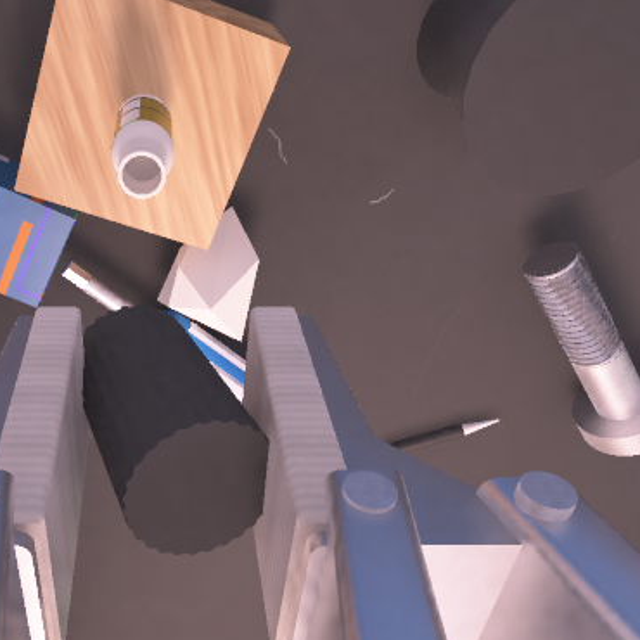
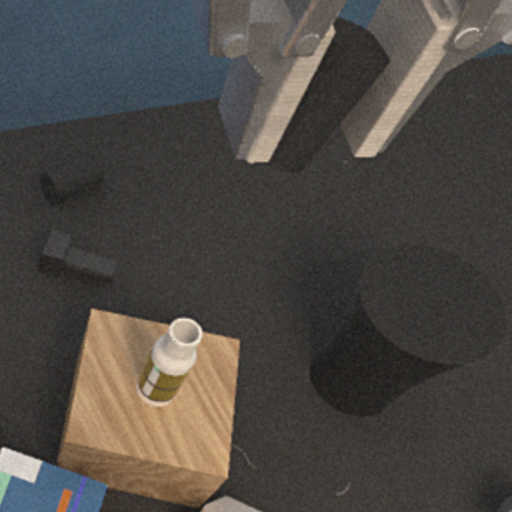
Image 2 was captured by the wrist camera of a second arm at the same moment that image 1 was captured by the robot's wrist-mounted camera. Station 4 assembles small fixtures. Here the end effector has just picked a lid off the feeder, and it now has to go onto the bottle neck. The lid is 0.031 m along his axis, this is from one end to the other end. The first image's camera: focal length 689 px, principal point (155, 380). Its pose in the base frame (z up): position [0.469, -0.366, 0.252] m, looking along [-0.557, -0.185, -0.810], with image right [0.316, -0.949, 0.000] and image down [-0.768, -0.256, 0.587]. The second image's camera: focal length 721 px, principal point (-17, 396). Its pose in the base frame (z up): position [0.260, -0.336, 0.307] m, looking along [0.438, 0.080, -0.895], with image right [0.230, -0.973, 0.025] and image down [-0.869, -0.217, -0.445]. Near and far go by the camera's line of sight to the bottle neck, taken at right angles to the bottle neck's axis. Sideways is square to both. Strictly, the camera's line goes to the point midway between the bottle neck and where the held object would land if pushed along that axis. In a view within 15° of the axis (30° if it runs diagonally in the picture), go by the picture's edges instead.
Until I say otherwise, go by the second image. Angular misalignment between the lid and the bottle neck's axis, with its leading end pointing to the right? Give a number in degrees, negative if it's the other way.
-10

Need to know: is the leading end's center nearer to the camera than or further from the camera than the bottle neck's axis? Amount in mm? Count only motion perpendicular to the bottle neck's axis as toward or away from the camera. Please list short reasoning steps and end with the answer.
The second image: leading end at (274, 149), bottle neck at (185, 331)
The first image: leading end at (132, 361), bottle neck at (141, 175)
Let g be the gap along the axis, d the offset away from the second image's camera, and s the offset to the right in the second image
s ≈ -1.6 mm
In the second image it looks 51.4 mm out along the axis: 0.58 g + 0.81 d = 51.4
In the first image it looks 25.7 mm out along the axis: 0.33 g - 0.8 d + 0.49 s = 25.7
Solving: g = 85.6 mm, d = 2.2 mm
Final answer: 2.2 mm further

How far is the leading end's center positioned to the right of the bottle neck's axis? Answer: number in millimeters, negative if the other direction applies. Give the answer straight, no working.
-1.6

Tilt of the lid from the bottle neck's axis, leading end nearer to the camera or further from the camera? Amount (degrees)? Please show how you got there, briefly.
If it were straight, the lid would be seen about 50° from end-on
It's seen about 64° from end-on
Its rear end leans 64 - 50 = 14° further from the camera, so its leading end points nearer to the camera
Final answer: 14° nearer
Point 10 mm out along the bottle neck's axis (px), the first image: (141, 190)
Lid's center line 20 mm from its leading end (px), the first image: (173, 437)
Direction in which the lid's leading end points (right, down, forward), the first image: [-0.28, -0.47, 0.84]
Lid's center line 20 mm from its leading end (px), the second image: (326, 81)
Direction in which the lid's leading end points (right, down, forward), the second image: [-0.29, 0.54, 0.79]
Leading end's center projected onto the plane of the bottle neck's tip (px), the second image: (184, 325)
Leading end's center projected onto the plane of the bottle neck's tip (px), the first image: (141, 164)
